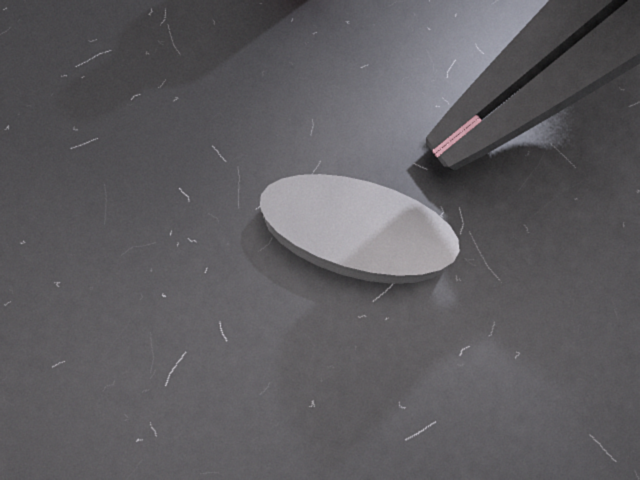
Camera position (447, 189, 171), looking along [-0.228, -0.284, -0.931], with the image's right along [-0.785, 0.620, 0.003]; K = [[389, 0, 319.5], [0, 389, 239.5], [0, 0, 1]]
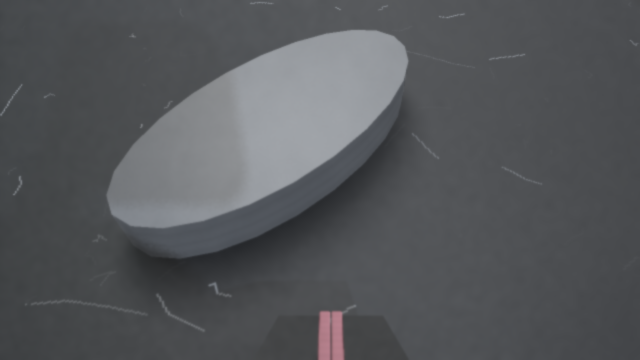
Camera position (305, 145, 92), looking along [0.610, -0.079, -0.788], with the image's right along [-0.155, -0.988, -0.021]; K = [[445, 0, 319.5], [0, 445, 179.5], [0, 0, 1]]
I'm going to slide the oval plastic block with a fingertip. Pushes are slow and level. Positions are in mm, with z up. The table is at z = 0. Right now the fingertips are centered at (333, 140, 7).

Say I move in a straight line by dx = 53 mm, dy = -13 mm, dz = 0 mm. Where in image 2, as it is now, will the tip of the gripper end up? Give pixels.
(343, 129)

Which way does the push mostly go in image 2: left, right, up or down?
up

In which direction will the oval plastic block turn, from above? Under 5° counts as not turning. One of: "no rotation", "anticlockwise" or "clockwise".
anticlockwise

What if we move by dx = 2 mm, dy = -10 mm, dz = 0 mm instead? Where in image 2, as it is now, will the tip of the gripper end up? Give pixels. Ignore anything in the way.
(379, 318)

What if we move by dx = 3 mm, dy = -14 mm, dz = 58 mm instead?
(464, 75)
